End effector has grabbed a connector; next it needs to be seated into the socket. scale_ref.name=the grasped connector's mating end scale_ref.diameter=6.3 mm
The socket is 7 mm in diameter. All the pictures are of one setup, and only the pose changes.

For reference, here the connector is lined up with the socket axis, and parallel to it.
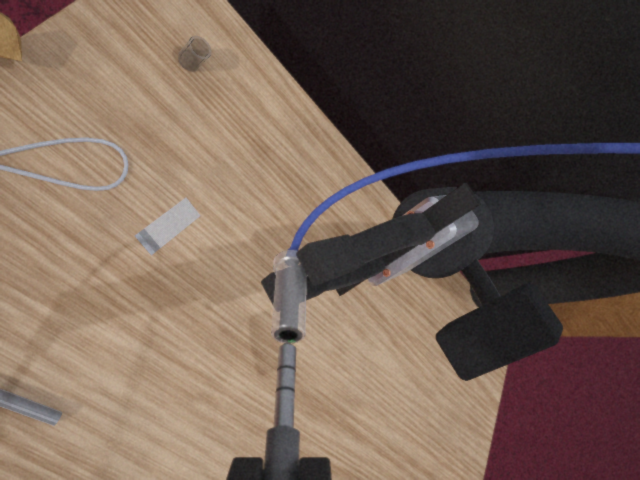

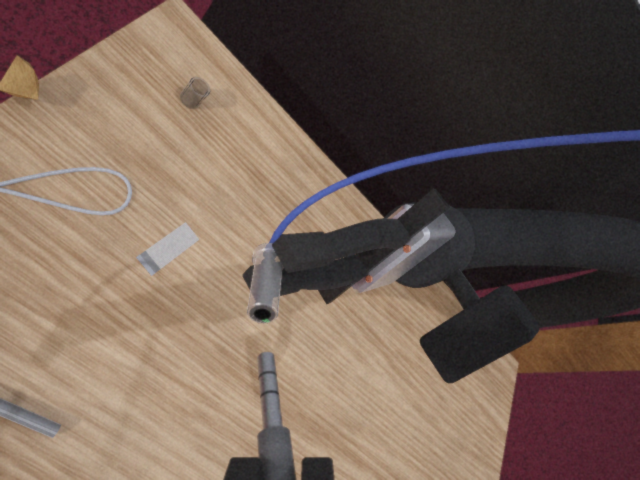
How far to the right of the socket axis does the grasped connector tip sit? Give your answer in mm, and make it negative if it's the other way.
+3.0
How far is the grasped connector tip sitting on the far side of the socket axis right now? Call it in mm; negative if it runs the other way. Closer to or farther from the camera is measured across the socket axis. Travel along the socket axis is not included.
-1.1
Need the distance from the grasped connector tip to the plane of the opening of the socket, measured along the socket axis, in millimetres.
19.8 mm

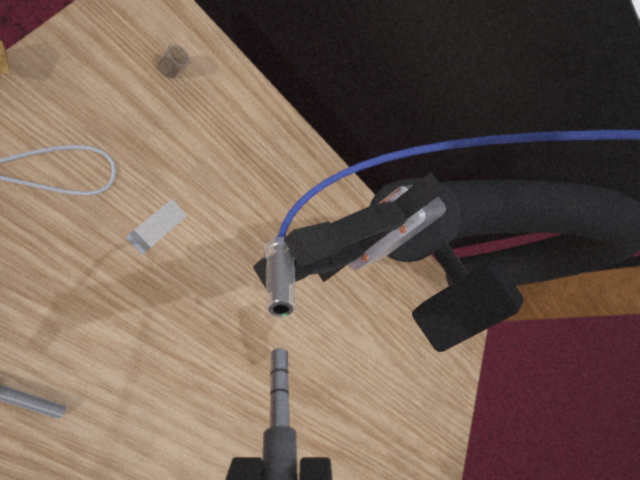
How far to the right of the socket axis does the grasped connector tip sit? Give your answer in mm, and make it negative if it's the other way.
-0.8
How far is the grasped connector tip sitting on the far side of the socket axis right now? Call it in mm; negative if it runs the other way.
-9.5
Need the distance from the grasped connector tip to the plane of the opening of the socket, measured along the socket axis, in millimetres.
25.2 mm

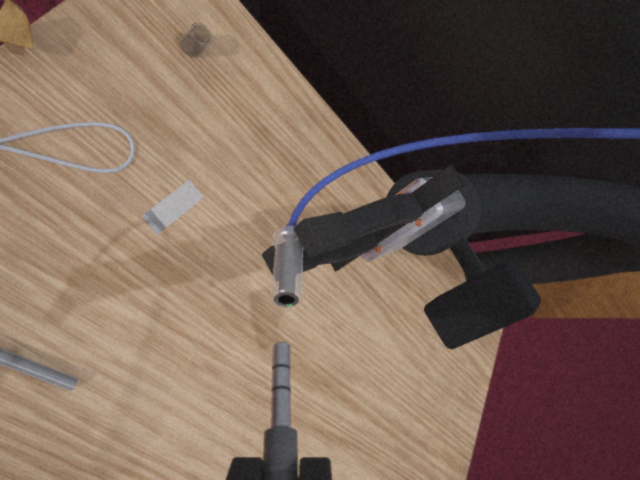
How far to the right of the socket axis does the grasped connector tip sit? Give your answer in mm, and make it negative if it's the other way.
-0.9
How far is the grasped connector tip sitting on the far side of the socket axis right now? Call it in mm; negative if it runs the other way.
-10.1
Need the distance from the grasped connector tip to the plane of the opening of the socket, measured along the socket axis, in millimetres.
25.9 mm
